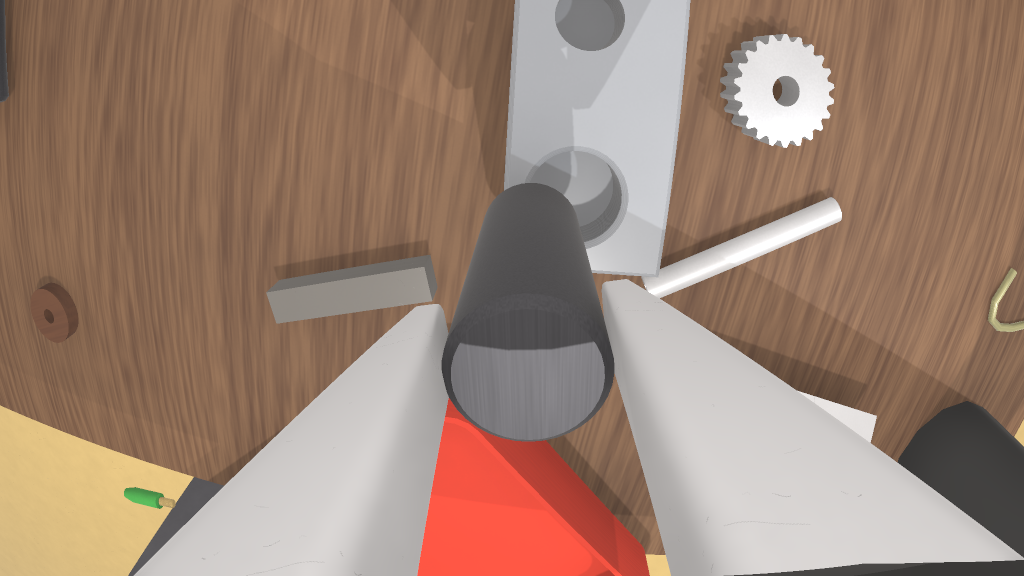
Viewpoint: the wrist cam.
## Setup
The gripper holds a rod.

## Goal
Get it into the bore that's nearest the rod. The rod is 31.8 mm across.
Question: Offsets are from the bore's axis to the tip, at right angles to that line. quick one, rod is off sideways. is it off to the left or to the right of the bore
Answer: to the left
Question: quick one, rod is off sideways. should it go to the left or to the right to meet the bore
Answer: to the right
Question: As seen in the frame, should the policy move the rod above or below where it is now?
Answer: Above
